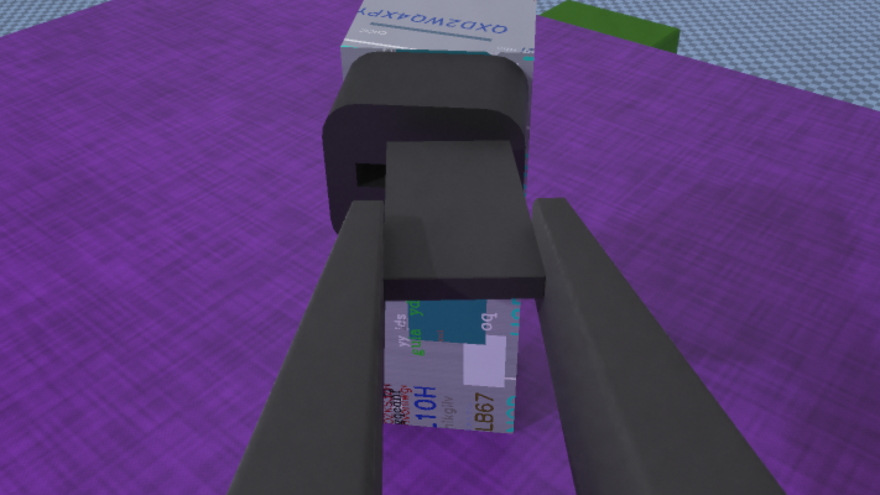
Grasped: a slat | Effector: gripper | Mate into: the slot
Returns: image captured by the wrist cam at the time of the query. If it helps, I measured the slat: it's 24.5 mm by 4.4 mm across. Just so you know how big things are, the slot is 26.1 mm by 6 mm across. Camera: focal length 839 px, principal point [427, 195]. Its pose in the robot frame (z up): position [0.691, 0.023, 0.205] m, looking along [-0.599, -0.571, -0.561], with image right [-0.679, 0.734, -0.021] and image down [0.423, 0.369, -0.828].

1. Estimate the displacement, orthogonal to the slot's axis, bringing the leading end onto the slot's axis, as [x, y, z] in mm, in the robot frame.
[4.2, -5.8, -9.8]

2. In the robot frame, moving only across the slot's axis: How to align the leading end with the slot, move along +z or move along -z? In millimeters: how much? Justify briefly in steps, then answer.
Move right ≈ -5.1 mm, along [-0.57, 0.80, -0.20]
Move to the far side ≈ 11.1 mm, along [0.12, -0.16, -0.98]
z: -5.1 × -0.2 + 11.1 × -0.98 = -9.9 mm
Answer: -z, 9.9 mm

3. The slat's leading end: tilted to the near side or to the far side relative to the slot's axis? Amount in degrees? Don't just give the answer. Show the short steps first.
If it were straight, the slat would be seen about 32° from end-on
It's seen about 26° from end-on
Its back end leans 32 - 26 = 6° to the near side, so its leading end points to the far side
Answer: far side, 6°

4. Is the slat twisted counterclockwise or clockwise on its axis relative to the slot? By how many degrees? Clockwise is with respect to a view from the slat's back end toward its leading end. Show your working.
Across its leading end, its midline runs from [386, 151] to [508, 149]
Matched to the slot, that would run from [386, 152] to [508, 148]
So it's rolled about 1° clockwise
Answer: clockwise, 1°

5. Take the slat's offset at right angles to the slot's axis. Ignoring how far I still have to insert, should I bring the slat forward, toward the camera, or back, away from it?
I should bring it back.

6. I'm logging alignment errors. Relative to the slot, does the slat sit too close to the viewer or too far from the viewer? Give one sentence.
It sits too close to the viewer.

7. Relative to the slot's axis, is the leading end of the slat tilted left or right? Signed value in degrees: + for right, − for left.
-8
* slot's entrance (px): [416, 177]
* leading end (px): [448, 150]
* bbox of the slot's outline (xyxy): [355, 162, 478, 192]
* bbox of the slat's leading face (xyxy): [386, 139, 509, 160]
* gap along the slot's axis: 4.4 mm
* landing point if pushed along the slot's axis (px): [450, 139]
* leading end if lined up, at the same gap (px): [413, 189]
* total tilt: 10°
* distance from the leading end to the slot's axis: 12.2 mm
